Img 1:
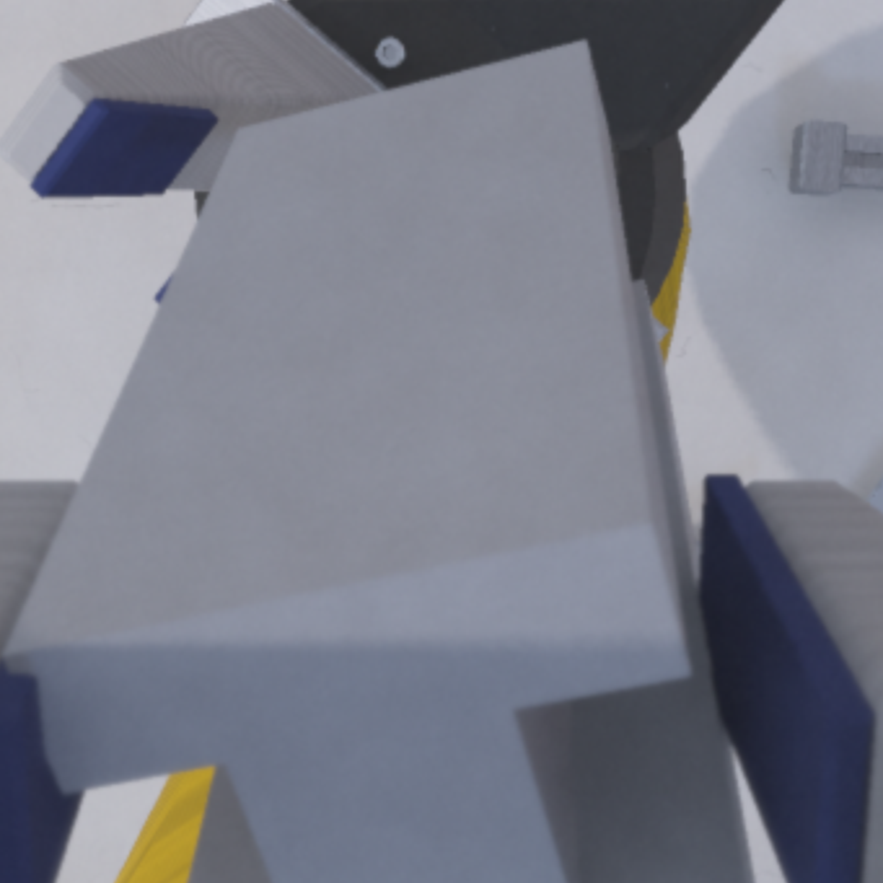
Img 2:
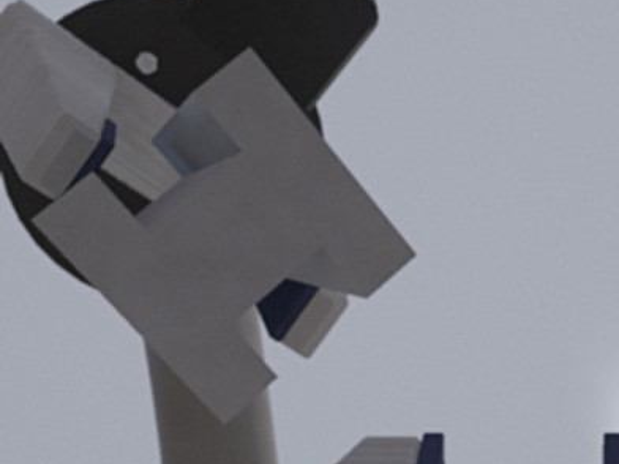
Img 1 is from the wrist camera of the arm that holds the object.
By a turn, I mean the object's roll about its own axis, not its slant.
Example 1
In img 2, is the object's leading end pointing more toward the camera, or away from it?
toward

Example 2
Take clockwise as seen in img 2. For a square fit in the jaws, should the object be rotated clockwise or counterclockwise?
counterclockwise

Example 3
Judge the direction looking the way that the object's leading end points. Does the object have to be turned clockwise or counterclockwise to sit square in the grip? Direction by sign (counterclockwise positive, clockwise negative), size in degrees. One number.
-16

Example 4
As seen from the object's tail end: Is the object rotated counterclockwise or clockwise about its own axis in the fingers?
counterclockwise

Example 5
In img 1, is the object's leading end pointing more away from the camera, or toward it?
away

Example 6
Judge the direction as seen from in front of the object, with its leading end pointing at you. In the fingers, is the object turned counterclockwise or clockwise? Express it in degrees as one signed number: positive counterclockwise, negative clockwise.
-16
